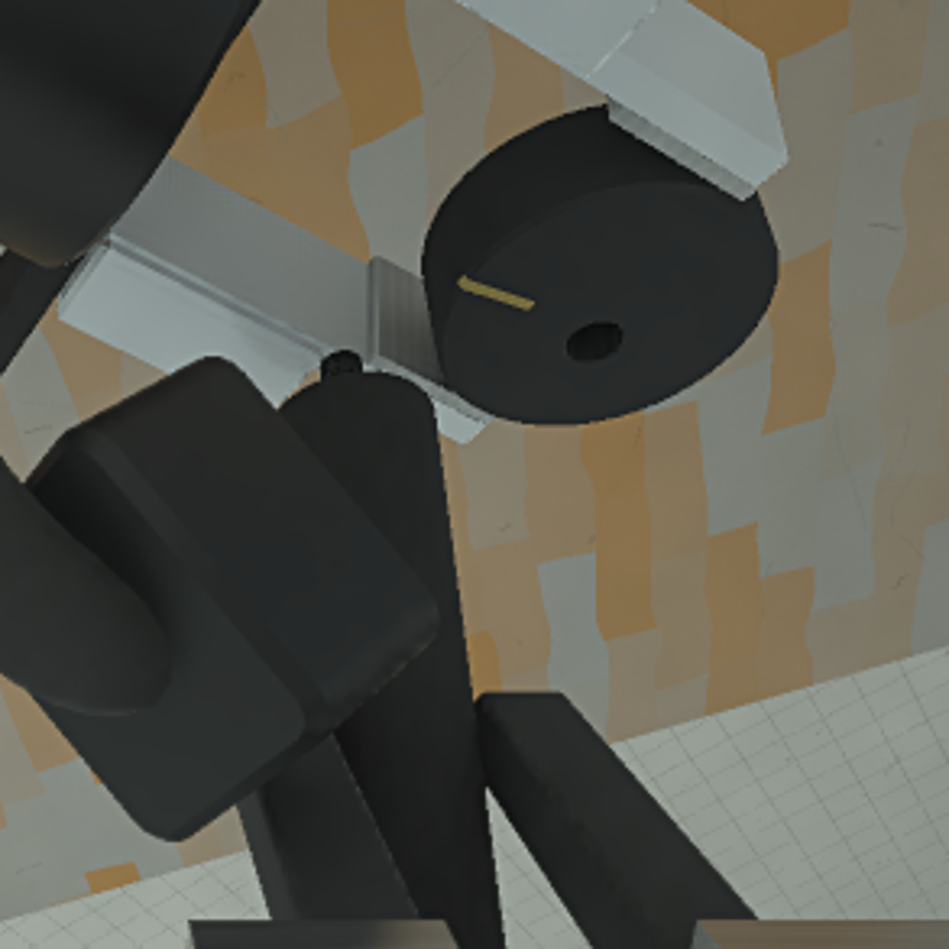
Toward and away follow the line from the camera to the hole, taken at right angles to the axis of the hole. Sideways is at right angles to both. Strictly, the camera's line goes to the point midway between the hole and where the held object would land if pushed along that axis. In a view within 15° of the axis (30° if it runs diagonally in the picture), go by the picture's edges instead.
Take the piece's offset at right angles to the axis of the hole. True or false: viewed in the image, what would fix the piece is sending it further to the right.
True
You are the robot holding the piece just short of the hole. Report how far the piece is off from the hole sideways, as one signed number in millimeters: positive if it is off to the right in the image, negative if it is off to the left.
-33.3 mm
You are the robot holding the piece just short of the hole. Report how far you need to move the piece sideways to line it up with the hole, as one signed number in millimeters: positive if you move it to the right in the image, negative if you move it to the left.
+33.3 mm
